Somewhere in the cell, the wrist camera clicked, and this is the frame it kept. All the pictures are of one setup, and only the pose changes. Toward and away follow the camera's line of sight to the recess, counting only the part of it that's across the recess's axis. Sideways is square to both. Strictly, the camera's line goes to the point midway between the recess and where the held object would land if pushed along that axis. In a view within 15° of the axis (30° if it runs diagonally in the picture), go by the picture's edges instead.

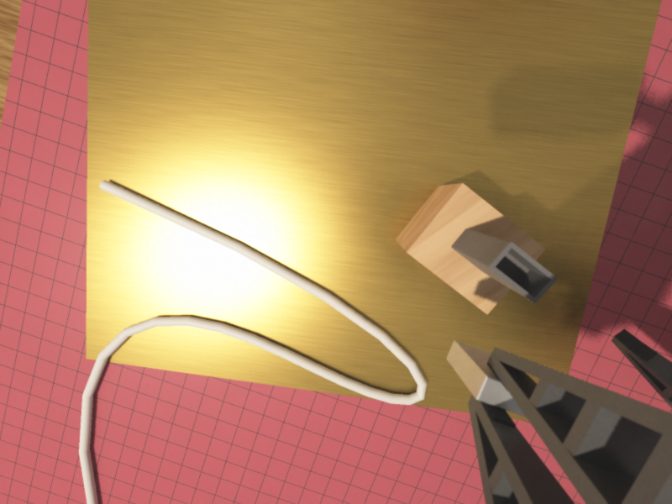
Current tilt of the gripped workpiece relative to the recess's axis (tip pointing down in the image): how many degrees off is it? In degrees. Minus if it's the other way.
3.2
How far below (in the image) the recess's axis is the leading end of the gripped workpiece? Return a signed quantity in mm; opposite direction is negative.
29.9
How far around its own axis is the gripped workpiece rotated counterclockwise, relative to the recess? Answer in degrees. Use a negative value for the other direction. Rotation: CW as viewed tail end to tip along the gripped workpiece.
17.0
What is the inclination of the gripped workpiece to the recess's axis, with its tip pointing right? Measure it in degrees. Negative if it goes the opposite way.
-2.4
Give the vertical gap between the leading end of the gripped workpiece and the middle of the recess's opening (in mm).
3.2 mm

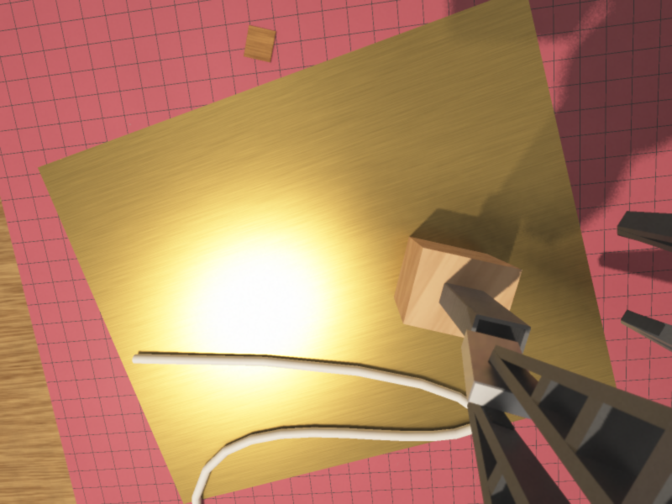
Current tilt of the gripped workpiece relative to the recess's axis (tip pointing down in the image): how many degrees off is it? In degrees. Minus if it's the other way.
-9.3
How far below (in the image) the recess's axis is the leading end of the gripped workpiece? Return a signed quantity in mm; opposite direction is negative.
-1.2
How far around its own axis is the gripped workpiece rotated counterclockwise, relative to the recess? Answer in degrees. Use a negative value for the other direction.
3.0
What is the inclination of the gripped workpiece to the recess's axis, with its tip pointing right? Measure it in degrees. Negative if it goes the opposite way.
12.0
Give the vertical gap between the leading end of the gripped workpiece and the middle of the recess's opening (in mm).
11.9 mm

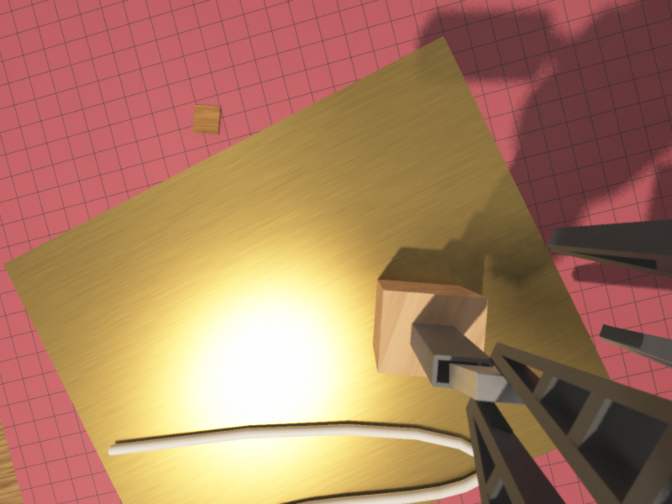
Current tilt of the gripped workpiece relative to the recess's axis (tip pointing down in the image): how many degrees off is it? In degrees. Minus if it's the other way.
14.5
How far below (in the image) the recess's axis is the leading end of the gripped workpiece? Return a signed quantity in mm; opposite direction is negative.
0.3
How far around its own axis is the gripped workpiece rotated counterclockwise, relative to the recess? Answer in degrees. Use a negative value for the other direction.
-0.3
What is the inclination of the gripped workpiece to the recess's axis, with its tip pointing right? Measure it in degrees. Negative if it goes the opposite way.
-0.3
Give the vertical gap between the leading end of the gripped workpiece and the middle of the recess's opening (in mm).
2.0 mm

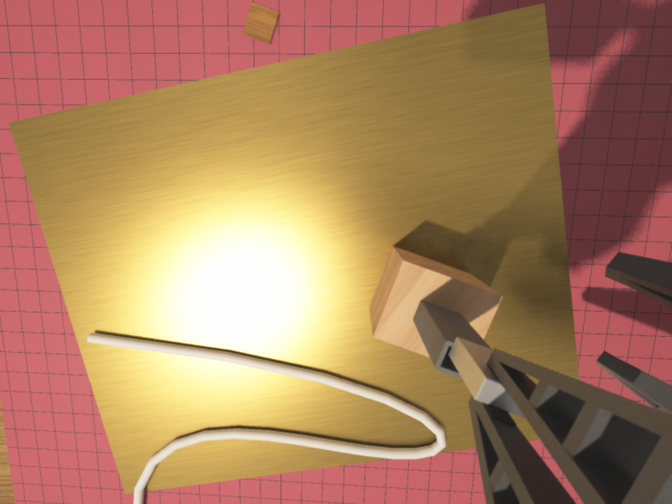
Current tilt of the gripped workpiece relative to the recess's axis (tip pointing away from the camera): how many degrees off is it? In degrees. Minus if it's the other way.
0.0
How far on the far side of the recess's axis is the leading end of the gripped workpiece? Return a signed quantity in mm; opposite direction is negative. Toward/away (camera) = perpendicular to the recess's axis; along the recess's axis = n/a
-2.4
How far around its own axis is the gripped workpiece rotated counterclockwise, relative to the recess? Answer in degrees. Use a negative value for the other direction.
-0.7
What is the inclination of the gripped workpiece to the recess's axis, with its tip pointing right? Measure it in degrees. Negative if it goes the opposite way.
0.0
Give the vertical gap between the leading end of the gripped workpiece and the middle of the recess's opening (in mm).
0.2 mm

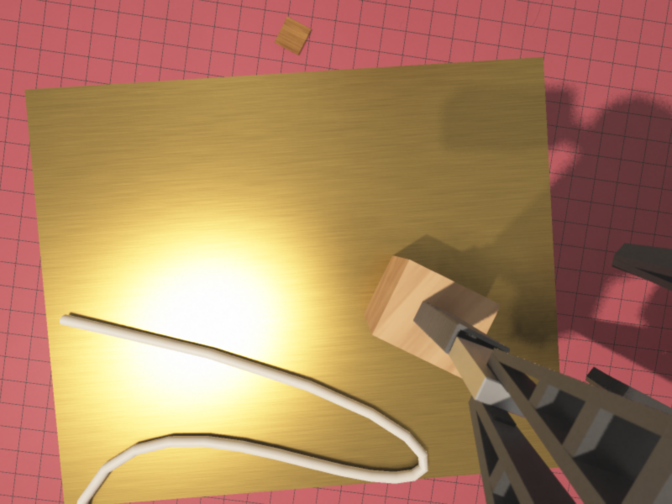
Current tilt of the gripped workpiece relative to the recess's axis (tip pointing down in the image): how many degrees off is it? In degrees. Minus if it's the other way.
-7.5
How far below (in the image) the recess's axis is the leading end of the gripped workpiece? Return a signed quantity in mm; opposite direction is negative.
0.3
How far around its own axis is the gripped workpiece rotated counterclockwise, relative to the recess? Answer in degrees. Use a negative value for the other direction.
5.8
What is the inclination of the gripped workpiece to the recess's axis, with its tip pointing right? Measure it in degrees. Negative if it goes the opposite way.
3.7
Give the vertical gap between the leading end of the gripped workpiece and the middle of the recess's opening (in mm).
2.4 mm
